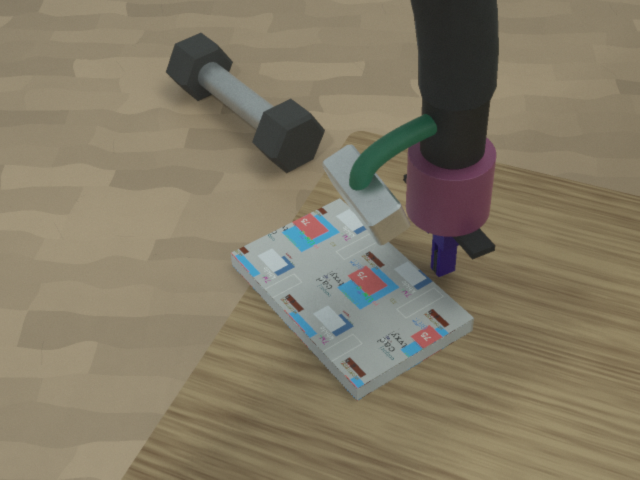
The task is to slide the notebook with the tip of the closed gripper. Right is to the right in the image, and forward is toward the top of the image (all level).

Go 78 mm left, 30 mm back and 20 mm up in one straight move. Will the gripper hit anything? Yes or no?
Yes
